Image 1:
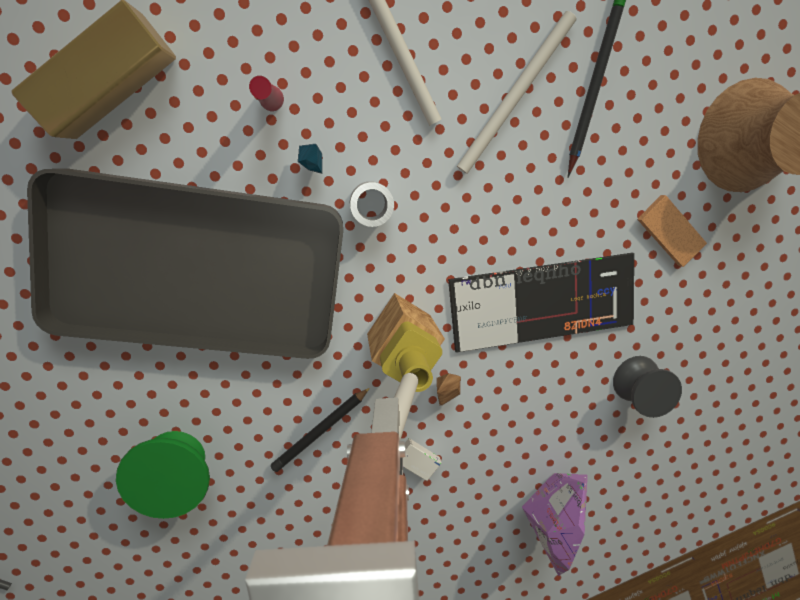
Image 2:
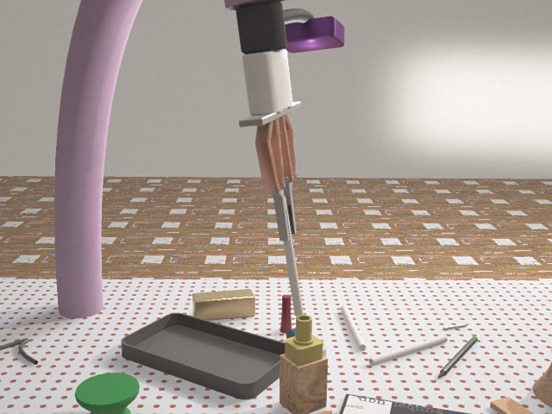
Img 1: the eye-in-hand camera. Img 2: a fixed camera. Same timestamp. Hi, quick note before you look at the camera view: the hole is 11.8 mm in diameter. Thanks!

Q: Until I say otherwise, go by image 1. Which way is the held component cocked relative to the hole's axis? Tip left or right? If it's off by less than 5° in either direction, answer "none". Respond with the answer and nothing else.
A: right
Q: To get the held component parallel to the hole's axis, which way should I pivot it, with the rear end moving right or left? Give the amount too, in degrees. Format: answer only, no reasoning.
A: right, 10°
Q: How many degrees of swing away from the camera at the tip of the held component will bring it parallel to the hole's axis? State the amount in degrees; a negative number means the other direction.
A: -12
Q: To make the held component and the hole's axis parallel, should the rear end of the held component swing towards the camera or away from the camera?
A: away
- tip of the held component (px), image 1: (409, 381)
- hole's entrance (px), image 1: (418, 378)
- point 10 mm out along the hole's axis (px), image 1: (421, 385)
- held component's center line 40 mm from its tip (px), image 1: (401, 403)
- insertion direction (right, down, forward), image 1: [-0.12, -0.27, 0.96]
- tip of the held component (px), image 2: (299, 315)
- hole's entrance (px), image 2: (304, 317)
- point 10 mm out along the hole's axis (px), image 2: (304, 308)
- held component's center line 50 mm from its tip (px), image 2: (291, 266)
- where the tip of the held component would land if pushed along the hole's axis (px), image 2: (299, 317)
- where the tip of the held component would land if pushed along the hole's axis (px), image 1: (409, 379)
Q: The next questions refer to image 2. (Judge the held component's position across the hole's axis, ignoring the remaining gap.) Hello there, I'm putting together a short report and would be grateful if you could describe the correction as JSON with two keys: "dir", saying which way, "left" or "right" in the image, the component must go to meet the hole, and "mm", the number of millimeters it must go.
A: {"dir": "right", "mm": 5}
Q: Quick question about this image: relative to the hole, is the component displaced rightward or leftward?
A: It's displaced leftward.
